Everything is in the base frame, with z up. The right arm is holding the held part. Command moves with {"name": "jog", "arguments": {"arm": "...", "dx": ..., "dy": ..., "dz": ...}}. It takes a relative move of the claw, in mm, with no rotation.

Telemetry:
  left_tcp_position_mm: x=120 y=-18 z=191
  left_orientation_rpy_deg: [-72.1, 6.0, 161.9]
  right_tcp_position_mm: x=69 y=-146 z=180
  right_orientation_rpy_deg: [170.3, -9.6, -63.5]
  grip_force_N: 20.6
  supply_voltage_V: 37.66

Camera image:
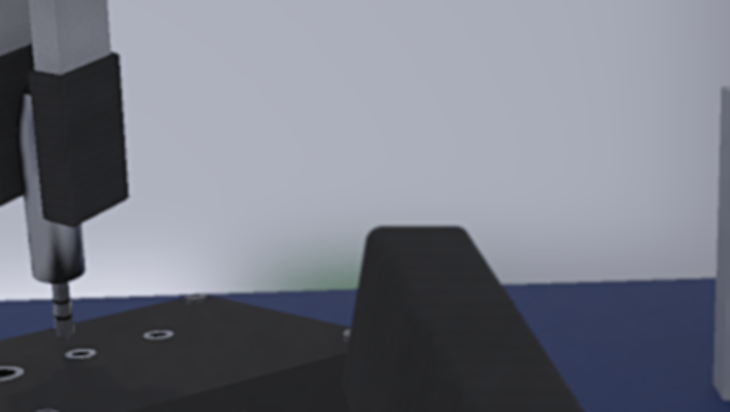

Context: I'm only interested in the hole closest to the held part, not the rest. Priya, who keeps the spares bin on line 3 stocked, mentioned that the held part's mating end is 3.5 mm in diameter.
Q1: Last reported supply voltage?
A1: 37.66 V
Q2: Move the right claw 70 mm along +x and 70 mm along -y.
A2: {"name": "jog", "arguments": {"arm": "right", "dx": 70, "dy": -70, "dz": 0}}
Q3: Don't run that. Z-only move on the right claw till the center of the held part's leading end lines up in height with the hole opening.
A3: {"name": "jog", "arguments": {"arm": "right", "dx": 0, "dy": 0, "dz": -4}}
